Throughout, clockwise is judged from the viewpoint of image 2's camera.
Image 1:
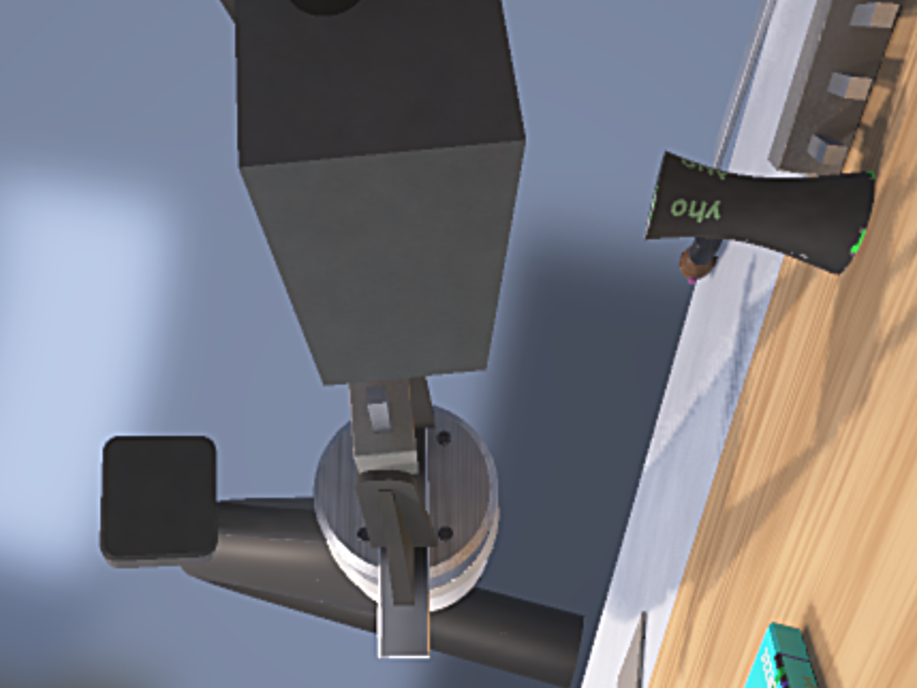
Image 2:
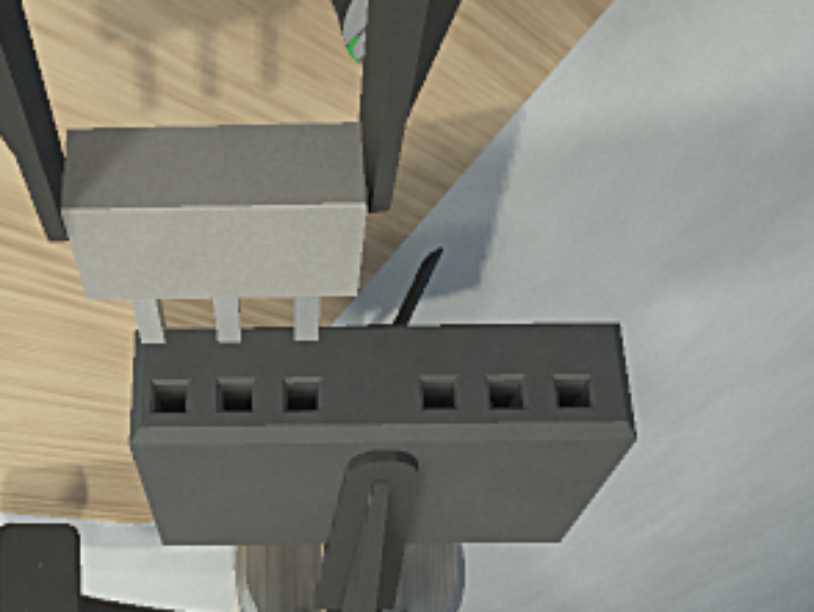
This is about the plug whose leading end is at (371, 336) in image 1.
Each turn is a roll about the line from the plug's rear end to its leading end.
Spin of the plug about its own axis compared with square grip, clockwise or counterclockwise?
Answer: clockwise
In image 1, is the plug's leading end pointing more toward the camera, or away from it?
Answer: toward
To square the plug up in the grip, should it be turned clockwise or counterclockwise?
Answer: counterclockwise
